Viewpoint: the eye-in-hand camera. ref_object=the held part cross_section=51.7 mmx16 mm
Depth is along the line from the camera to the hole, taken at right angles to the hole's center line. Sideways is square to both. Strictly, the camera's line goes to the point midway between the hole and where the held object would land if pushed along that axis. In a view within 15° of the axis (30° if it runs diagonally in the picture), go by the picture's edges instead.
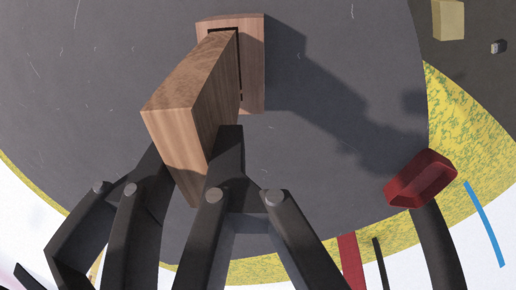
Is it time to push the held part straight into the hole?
Yes. It's lined up and straight, so slide it straight in.
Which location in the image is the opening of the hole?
[225, 66]
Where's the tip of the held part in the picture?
[226, 67]
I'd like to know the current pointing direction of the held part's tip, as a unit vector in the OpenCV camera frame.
[-0.01, -0.71, 0.70]
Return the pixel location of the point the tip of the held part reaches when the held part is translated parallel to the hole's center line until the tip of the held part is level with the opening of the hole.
[227, 65]
